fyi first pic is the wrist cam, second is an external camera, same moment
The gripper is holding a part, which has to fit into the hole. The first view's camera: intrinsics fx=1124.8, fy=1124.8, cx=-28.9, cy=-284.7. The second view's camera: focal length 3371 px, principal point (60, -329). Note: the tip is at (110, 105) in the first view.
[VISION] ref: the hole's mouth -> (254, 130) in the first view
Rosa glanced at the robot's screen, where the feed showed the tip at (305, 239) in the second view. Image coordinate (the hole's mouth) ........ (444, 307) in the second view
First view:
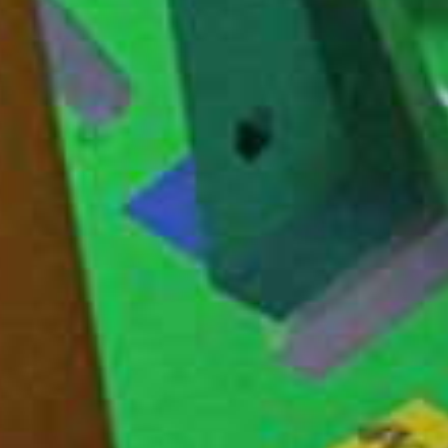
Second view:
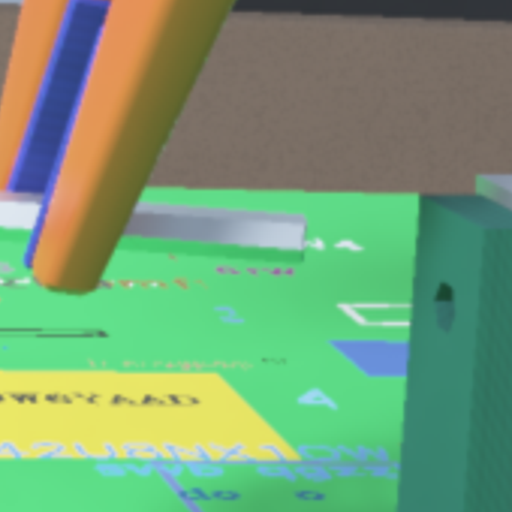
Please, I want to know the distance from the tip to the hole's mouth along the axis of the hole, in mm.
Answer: 18 mm
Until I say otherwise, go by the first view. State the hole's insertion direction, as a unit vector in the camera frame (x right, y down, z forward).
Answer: [0.83, 0.52, 0.20]
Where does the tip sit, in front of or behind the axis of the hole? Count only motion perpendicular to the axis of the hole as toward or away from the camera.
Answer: in front
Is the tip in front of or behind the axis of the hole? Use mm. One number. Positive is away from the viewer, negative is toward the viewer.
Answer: -7
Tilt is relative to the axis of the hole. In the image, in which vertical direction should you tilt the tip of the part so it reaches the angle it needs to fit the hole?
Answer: Up
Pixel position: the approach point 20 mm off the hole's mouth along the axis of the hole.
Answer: (88, 36)
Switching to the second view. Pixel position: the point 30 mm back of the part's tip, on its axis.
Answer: (50, 219)
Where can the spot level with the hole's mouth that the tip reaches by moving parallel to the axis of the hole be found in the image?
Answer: (448, 239)
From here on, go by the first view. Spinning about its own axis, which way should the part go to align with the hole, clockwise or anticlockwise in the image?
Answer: It should go anticlockwise.
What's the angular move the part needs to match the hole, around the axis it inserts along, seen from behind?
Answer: 12.7 degrees counterclockwise
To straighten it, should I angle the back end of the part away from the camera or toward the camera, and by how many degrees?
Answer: Away from the camera, 11.8 degrees
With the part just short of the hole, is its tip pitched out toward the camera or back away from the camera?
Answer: Back away from the camera
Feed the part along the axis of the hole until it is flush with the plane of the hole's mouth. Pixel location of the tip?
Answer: (272, 195)
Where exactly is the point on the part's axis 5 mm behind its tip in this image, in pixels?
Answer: (78, 68)
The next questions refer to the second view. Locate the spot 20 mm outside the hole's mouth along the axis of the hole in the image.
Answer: (287, 307)
